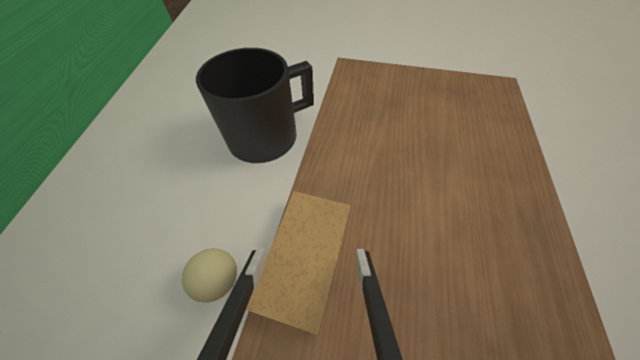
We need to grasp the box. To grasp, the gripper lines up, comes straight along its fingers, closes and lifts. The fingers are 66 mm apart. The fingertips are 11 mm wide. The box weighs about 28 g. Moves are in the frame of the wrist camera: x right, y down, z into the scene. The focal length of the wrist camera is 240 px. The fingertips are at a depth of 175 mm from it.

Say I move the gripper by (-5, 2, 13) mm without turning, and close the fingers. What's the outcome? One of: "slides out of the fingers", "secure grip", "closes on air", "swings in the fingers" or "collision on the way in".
secure grip
